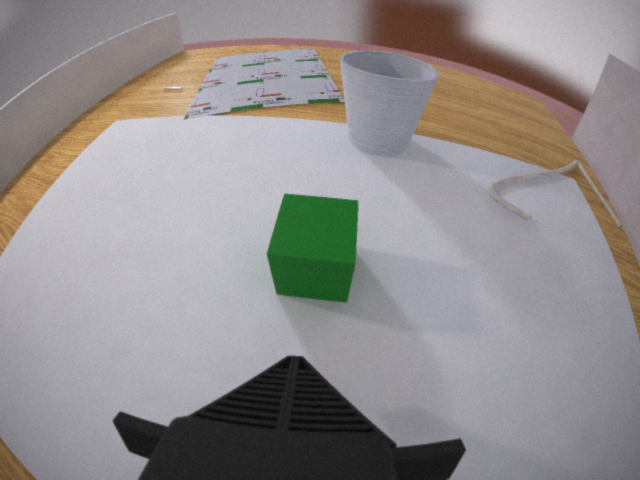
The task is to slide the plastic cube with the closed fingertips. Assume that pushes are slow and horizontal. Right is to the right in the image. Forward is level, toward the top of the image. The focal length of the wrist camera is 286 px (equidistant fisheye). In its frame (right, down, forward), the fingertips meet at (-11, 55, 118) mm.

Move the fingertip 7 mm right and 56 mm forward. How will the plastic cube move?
It slides along with almost no turn.

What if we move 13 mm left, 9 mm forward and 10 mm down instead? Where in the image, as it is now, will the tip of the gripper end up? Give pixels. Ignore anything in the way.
(271, 350)

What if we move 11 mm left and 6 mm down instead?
(272, 365)

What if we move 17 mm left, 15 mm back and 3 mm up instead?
(254, 394)

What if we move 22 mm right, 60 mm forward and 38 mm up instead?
(346, 205)
